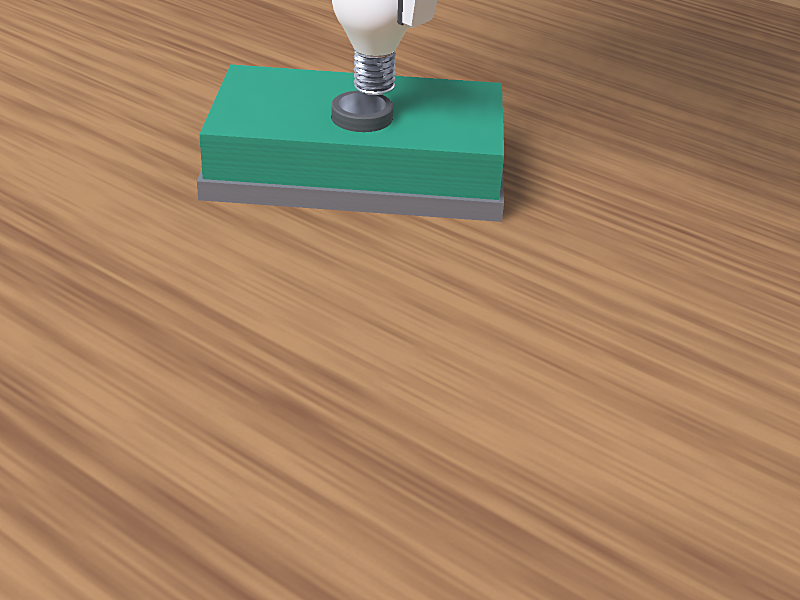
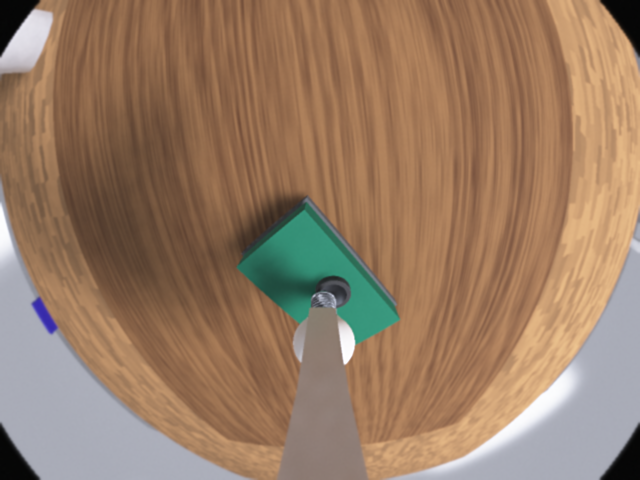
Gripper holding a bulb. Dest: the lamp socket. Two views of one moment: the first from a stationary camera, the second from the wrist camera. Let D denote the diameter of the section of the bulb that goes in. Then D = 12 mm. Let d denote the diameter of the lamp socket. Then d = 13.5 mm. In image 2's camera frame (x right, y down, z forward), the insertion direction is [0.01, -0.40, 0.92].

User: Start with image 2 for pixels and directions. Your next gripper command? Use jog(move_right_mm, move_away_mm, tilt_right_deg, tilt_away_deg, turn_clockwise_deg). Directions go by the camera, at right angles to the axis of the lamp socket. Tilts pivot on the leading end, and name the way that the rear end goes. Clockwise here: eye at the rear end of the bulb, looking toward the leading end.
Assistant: jog(4.9, 0.2, 0, -1, 0)
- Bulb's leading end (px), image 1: (374, 86)
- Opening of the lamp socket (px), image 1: (362, 103)
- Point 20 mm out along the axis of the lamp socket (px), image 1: (364, 37)
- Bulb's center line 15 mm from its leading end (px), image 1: (375, 37)
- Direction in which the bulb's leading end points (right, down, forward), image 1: [-0.03, 0.81, 0.58]
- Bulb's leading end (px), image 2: (323, 300)
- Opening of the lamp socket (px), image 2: (333, 295)
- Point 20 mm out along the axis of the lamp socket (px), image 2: (335, 323)
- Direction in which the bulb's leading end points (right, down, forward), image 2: [0.01, -0.42, 0.91]
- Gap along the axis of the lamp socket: 3.7 mm
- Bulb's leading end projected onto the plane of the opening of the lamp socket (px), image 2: (323, 295)
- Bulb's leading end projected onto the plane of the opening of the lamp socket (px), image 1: (374, 98)

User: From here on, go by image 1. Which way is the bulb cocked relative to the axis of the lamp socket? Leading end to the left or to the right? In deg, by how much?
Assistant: 1.1 deg right
